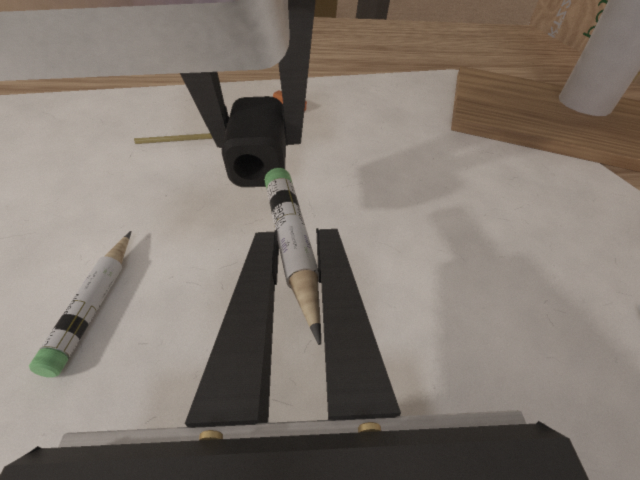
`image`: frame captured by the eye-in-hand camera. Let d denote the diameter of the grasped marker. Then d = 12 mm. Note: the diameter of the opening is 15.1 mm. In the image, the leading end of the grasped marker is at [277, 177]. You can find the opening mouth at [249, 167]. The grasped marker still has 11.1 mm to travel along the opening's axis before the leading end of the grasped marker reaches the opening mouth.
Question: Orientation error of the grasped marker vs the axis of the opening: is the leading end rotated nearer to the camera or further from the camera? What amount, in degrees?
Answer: 3.3° further

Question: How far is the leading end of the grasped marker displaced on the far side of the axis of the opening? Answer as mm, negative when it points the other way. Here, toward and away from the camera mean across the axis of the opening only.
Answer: -5

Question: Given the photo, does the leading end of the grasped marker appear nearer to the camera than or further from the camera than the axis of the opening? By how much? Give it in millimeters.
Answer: 5 mm nearer

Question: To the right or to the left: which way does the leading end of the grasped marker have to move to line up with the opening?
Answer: left

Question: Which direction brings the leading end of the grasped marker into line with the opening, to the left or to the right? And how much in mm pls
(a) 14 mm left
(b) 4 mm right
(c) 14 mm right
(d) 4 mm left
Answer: a

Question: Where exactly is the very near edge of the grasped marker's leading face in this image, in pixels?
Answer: [278, 168]

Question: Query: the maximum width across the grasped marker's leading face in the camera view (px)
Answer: 22

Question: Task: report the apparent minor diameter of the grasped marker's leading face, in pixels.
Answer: 18

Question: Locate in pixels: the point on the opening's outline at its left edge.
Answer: [233, 165]

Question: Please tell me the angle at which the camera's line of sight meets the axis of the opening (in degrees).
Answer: 36.9

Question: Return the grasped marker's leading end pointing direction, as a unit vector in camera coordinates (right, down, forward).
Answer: [-0.23, -0.70, 0.68]

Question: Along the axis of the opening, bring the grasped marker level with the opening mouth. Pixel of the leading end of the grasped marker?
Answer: [278, 163]

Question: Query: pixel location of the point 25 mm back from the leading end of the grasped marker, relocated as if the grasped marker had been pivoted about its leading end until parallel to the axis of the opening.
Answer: [275, 215]
